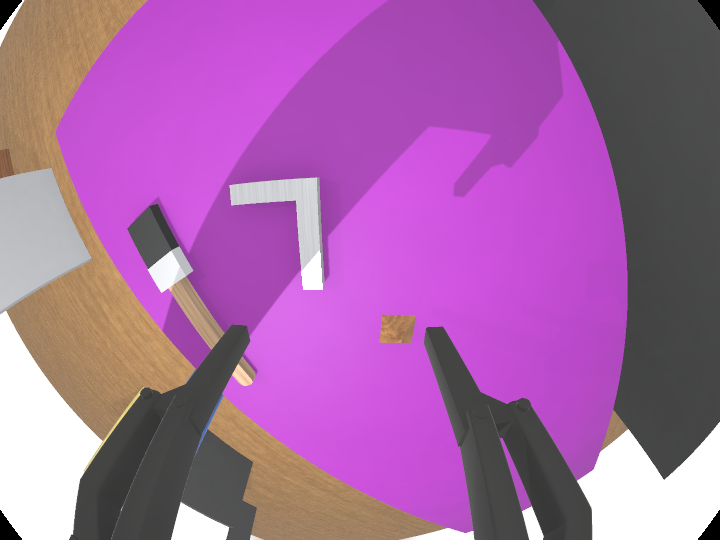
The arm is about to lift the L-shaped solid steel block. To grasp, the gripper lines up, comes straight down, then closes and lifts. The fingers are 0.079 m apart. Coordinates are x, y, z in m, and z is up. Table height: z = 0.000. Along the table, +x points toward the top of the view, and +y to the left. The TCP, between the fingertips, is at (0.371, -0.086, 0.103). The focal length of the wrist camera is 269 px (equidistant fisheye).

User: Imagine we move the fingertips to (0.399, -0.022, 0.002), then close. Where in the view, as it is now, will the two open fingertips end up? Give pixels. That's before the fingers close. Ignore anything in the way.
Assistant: (218, 228) and (311, 225)

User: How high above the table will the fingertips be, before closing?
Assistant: 0.002 m

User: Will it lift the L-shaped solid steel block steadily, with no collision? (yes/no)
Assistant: no
